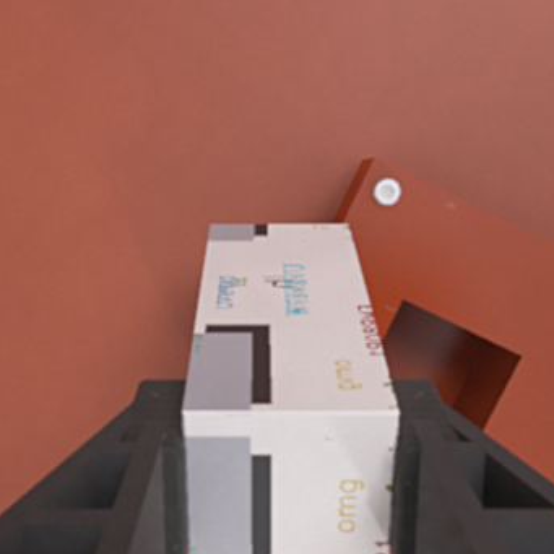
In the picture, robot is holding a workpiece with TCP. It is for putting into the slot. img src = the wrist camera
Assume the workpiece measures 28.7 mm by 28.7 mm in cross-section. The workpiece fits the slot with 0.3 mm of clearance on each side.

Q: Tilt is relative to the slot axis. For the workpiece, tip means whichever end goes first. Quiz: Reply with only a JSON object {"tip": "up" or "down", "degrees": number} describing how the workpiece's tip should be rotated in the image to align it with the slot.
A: {"tip": "down", "degrees": 16}
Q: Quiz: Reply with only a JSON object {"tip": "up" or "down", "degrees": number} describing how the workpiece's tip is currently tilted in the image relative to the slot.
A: {"tip": "up", "degrees": 16}
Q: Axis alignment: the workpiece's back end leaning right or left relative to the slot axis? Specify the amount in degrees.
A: 1° right
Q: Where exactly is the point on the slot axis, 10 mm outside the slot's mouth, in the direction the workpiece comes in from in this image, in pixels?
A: [440, 397]
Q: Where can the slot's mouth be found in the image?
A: [432, 386]
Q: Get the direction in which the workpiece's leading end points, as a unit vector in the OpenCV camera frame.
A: [0.00, -0.39, 0.92]
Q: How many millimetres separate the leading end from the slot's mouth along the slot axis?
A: 4.3 mm
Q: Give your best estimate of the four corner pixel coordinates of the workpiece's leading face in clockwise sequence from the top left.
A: [210, 223], [348, 223], [343, 346], [213, 346]
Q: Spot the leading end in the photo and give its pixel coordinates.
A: [278, 286]
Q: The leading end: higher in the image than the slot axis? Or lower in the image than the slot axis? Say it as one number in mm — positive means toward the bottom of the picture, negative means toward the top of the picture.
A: -22.7
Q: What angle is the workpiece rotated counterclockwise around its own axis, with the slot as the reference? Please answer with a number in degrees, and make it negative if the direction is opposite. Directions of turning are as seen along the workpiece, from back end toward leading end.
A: +25
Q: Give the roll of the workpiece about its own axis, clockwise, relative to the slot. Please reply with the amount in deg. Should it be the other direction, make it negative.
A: -25
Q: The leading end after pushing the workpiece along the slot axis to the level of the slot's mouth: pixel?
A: [278, 284]
